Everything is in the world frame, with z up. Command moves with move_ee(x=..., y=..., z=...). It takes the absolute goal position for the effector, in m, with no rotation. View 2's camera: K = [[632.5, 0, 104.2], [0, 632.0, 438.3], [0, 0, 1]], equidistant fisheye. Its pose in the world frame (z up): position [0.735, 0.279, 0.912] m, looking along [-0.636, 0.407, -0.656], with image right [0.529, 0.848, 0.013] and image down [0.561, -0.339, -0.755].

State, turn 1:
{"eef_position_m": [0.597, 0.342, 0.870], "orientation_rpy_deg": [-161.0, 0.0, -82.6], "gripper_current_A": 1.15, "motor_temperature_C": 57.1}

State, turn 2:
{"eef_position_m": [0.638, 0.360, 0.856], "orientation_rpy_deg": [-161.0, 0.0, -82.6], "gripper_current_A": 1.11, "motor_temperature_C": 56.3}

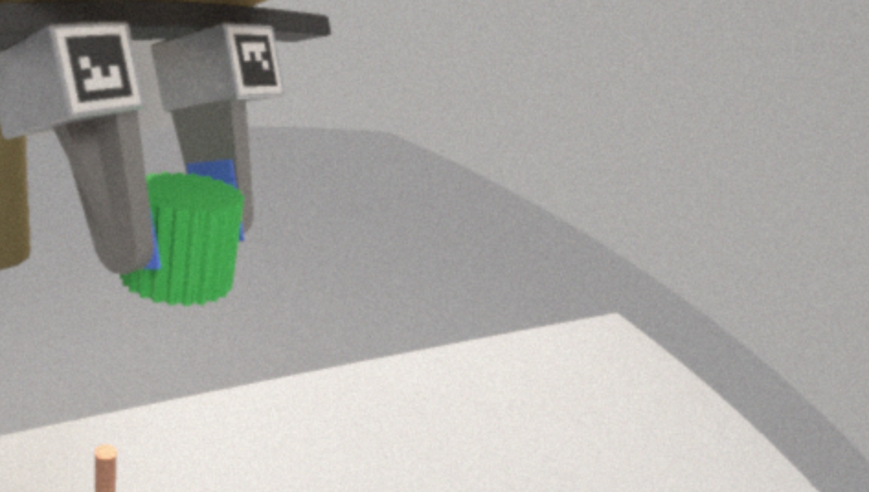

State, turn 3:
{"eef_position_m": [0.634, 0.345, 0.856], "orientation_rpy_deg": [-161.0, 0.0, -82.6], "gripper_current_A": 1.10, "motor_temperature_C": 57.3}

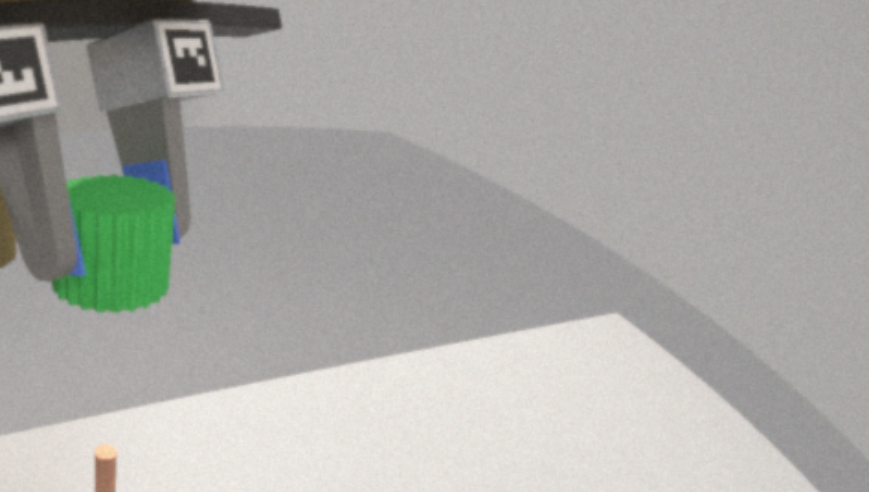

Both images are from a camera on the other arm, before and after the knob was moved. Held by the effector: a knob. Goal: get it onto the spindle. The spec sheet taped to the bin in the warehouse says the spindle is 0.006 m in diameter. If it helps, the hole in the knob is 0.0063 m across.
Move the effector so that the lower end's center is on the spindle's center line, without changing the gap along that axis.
move_ee(x=0.633, y=0.346, z=0.856)
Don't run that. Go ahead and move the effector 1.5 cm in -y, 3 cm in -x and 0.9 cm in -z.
move_ee(x=0.604, y=0.330, z=0.847)
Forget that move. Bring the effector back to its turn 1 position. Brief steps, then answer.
Now at [0.634, 0.345, 0.856]
Move by [-0.037, -0.003, 0.014]
x: 0.634 - 0.037 = 0.597
y: 0.345 - 0.003 = 0.342
z: 0.856 + 0.014 = 0.870
Answer: move_ee(x=0.597, y=0.342, z=0.870)
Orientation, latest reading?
[-161.0, 0.0, -82.6]
